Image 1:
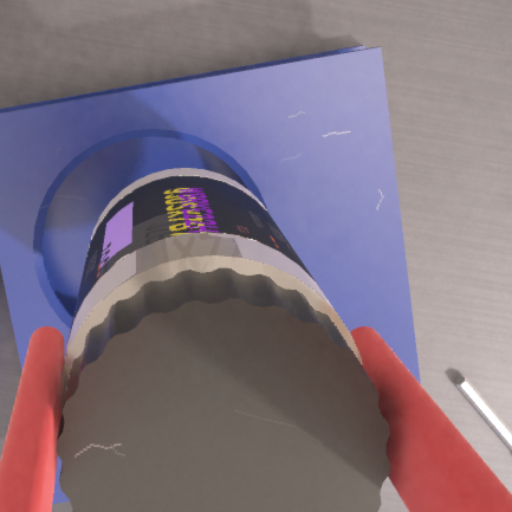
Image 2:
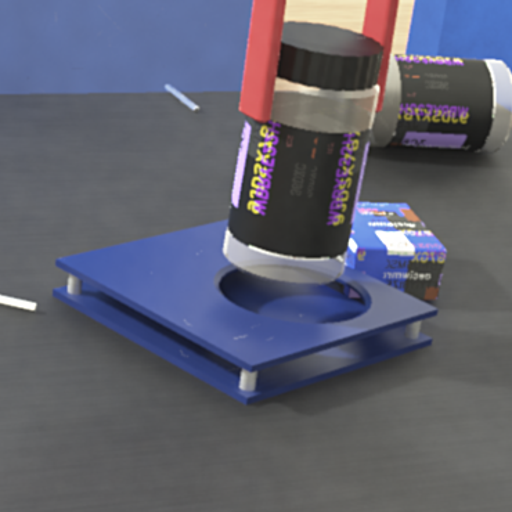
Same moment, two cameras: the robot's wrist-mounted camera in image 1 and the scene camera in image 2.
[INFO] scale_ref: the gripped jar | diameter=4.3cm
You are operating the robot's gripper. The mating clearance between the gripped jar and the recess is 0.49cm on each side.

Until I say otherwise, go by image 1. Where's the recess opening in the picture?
[152, 247]

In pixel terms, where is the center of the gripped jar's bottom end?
[184, 260]

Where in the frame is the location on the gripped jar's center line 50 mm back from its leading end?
[201, 351]

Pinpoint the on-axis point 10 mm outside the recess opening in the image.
[155, 260]

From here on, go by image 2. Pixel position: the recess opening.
[292, 290]

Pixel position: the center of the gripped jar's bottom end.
[282, 264]

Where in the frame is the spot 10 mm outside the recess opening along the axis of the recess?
[296, 264]

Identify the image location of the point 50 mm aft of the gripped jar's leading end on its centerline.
[307, 129]

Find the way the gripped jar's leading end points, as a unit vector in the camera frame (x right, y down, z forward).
[-0.16, 0.91, 0.39]

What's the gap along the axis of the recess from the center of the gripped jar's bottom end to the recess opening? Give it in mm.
11 mm

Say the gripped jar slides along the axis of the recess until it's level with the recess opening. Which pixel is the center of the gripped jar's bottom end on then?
[278, 292]

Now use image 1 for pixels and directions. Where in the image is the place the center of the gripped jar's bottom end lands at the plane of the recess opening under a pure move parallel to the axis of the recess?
[180, 247]

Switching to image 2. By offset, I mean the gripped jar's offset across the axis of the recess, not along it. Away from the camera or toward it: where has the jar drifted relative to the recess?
Toward it

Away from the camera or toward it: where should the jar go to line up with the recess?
Away from it

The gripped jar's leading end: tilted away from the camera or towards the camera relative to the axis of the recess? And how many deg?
Towards, 1.1°

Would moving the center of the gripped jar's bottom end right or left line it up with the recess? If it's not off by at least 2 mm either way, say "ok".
Right

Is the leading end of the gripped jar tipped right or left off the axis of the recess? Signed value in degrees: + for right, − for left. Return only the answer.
-1.5

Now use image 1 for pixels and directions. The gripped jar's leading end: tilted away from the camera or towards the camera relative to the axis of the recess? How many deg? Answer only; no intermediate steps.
Away, 0.5°
